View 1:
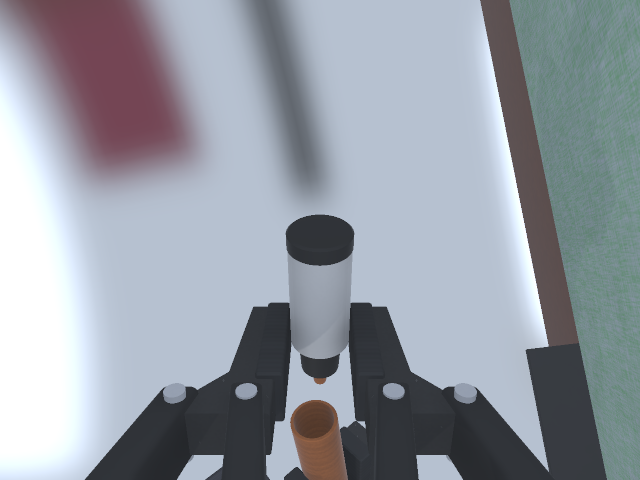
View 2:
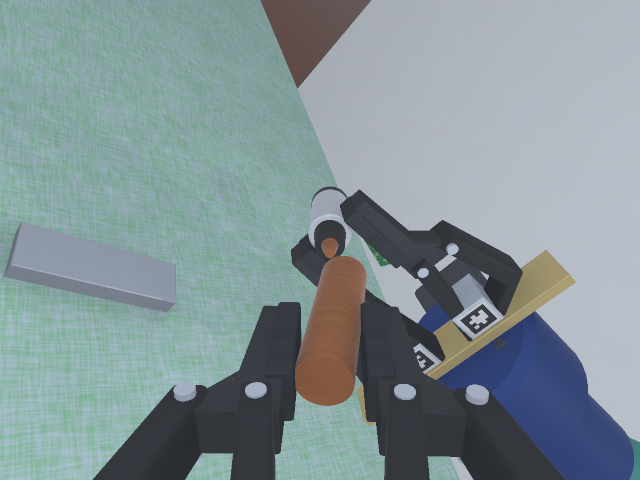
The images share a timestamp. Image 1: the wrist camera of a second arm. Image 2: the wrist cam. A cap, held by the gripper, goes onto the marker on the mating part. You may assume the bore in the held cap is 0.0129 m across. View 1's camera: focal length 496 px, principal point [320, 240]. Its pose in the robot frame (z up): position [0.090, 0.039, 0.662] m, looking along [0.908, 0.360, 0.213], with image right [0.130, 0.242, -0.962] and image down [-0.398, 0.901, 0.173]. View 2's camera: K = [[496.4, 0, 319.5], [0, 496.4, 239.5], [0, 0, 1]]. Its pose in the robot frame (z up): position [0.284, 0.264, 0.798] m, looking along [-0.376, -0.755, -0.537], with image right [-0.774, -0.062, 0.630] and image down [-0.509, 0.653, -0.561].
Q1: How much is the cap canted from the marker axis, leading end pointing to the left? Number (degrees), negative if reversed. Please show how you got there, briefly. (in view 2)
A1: Leading end at [344, 275]
50 mm back along its center line: [324, 376]
If it were straight, that would be at [349, 369]
The difference has a component of 24.7 px to the left
At about 4.12 px/mm, that's 24.7 / 4.12 = 6.0 mm
Its tail end leans asin(6.0 / 50) = 7° that way, so its leading end points to the right
So: -7
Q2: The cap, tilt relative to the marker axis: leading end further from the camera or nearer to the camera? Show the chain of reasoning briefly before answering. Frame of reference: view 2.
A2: If it were straight, the cap would be seen about 27° from end-on
It's seen about 30° from end-on
Its tail end leans 30 - 27 = 3° further from the camera, so its leading end points nearer to the camera
So: nearer
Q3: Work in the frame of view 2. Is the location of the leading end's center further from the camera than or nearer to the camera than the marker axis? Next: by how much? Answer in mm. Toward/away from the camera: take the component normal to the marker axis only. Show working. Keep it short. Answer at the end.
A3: View 2: leading end at [344, 275], marker at [329, 253]
View 1: leading end at [313, 419], marker at [319, 379]
Let g be the gap along the axis, d the offset away from view 2's camera, and s the offset to the right in view 2
s ≈ 4.8 mm
In view 2 it looks 7.3 mm out along the axis: 0.41 g + 0.91 d - 0.03 s = 7.3
In view 1 it looks 12.1 mm out along the axis: 0.66 g + 0.56 d + 0.5 s = 12.1
Solving: g = 12.6 mm, d = 2.5 mm
So: further, 2.5 mm
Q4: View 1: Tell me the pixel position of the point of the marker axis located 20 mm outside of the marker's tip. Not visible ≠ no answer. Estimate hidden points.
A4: [319, 420]
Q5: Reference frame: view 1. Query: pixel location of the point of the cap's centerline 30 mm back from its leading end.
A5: [324, 470]
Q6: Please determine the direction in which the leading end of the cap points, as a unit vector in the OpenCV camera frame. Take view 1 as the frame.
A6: [-0.12, -0.80, -0.58]
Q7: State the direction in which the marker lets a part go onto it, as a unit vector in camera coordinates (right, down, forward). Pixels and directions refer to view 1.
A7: [0.00, -0.84, -0.55]
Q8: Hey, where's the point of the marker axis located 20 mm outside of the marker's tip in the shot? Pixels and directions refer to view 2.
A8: [329, 279]
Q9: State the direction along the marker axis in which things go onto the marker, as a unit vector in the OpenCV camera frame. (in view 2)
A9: [0.02, -0.39, 0.92]
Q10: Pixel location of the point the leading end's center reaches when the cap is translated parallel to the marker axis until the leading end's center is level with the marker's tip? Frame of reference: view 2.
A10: [343, 259]
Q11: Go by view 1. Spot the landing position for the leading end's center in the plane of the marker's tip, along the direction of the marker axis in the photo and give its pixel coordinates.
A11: [313, 392]
